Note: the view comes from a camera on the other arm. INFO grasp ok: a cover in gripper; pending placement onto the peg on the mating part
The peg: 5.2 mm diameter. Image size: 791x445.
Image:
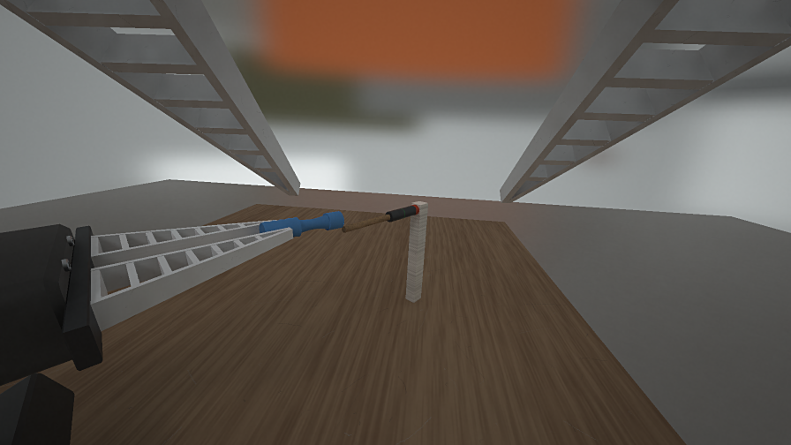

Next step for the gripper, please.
Tilt the cover's rear end 4° down in the image and 7° closer to the camera, pivoting on its leading end. Move the cover 8.1 mm down in the image and 3.3 mm farther from the camera. Then slide it straight on.
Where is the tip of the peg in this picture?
[343, 229]
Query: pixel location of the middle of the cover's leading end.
[340, 219]
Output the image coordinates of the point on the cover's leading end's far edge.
[336, 220]
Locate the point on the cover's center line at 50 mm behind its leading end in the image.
[272, 231]
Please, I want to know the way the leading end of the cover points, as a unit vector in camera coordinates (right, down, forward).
[0.75, -0.16, 0.65]
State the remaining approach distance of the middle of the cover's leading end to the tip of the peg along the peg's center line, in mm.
2.8 mm
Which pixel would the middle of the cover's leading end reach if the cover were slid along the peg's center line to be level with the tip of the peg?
[342, 218]
